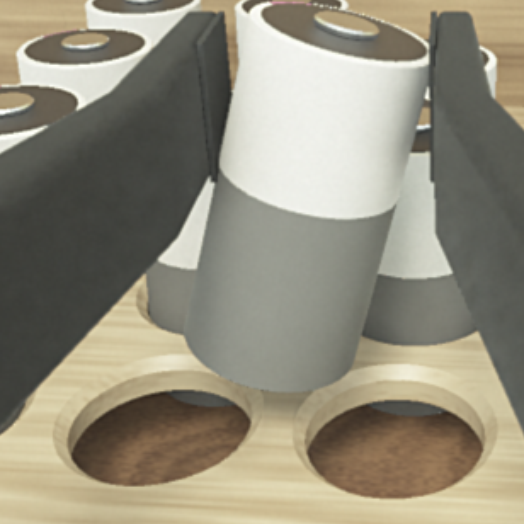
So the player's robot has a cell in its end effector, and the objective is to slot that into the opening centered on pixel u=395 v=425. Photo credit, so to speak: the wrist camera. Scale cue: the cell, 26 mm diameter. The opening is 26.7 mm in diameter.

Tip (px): (270, 342)
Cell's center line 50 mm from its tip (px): (345, 30)
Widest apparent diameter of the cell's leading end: 173 px
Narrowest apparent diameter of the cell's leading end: 94 px
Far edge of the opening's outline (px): (389, 370)
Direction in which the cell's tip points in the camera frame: [-0.26, 0.92, 0.29]
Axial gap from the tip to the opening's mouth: 9.0 mm
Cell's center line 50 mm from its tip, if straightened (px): (253, 24)
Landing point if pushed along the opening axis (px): (273, 391)
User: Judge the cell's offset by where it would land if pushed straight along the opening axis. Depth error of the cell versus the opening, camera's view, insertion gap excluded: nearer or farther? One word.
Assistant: farther
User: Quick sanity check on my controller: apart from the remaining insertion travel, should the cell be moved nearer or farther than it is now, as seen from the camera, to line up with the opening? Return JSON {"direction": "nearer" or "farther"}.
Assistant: {"direction": "nearer"}
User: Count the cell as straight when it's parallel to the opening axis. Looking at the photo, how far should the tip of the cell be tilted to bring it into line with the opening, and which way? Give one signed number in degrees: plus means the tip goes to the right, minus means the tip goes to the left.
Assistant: 14°
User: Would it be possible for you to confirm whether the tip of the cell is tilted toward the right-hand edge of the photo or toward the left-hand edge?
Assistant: It is tilted toward the left-hand edge.
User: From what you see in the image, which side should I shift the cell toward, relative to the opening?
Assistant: The right
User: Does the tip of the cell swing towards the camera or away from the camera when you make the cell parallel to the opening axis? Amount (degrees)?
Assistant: Away, 2°
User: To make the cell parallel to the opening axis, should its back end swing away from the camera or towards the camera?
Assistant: Towards
